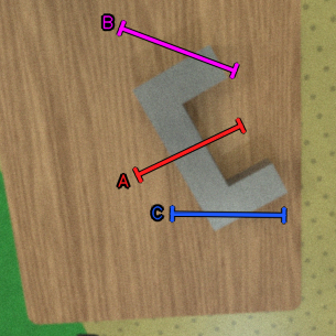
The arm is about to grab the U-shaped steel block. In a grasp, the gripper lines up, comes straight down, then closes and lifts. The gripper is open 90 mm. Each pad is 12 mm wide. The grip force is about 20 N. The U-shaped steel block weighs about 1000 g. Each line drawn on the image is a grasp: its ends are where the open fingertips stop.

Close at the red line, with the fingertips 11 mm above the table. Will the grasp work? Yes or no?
Yes
